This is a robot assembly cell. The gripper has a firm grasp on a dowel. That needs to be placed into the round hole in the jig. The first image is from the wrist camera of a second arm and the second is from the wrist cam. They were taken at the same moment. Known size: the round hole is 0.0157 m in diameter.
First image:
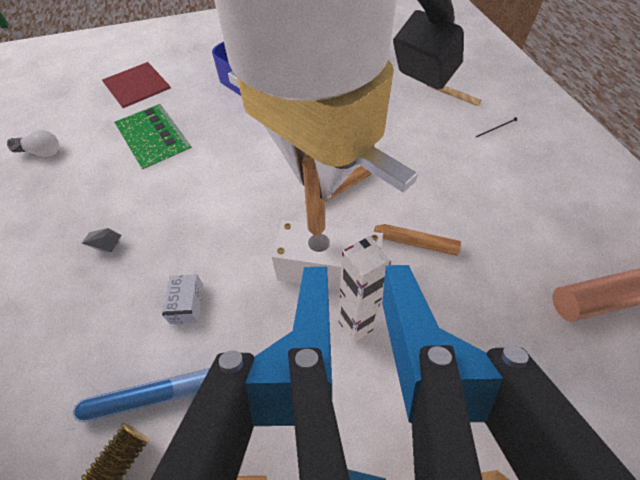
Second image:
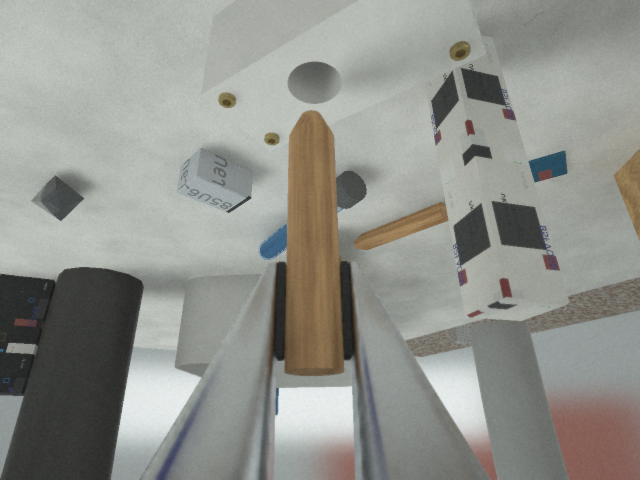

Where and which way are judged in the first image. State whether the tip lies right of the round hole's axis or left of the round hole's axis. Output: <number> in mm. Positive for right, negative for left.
-1.3
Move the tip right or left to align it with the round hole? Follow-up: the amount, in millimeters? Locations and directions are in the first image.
Right, 1.3 mm
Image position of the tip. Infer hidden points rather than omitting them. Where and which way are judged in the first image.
(316, 232)
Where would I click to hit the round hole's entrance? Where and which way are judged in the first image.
(319, 242)
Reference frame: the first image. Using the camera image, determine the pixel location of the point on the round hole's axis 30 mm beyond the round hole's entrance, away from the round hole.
(318, 216)
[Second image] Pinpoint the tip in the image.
(311, 118)
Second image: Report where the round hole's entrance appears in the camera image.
(314, 83)
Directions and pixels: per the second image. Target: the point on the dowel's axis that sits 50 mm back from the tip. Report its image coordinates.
(313, 290)
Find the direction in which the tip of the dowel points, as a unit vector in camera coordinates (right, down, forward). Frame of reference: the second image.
[-0.01, -0.90, 0.44]
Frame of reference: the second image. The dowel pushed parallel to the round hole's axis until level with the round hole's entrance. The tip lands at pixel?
(311, 86)
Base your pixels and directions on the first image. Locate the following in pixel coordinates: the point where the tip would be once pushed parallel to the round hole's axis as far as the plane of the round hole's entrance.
(317, 242)
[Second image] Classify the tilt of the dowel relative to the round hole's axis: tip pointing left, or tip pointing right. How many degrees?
0°
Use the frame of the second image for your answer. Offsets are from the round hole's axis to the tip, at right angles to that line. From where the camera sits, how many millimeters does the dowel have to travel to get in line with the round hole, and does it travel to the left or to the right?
1.0 mm, to the right
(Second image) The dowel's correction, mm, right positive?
1.0 mm
